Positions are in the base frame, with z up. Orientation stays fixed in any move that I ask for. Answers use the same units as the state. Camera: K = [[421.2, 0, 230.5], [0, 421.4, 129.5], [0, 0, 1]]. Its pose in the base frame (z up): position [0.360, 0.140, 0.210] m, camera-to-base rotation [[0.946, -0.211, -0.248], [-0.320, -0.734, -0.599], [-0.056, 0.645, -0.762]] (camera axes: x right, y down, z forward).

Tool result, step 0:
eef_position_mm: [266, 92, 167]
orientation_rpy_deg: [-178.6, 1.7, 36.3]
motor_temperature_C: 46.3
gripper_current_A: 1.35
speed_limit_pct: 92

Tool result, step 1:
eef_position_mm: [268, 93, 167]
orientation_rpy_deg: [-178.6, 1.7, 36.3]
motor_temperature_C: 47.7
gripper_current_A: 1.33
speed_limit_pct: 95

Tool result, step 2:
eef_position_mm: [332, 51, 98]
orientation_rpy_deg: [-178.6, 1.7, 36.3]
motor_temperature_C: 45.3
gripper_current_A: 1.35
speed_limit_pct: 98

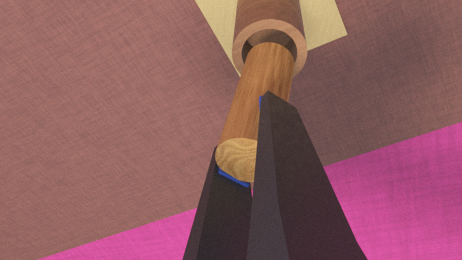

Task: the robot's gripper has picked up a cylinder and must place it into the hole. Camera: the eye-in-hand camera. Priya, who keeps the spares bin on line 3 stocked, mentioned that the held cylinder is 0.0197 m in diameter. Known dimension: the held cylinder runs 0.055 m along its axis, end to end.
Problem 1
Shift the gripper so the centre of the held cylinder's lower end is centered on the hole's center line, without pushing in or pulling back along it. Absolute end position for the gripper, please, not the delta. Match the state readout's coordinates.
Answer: [332, 51, 98]

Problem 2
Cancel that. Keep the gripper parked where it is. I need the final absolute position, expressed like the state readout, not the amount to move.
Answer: [332, 51, 98]

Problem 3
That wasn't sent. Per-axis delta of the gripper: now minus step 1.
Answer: [64, -42, -69]
